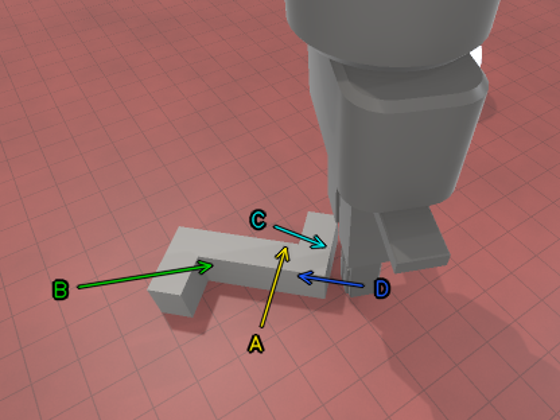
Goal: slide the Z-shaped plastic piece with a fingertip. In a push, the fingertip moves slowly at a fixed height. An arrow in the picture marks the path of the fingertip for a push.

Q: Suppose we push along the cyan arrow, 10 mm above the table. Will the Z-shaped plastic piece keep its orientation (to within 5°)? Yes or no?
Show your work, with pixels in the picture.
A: The push goes from [275, 226] to [323, 245].
In the picture, it goes mostly right.
The center of mass is at [252, 262].
The push's line passes above the center of mass.
Pushing right, above the center of mass, turns it clockwise.
Answer: No
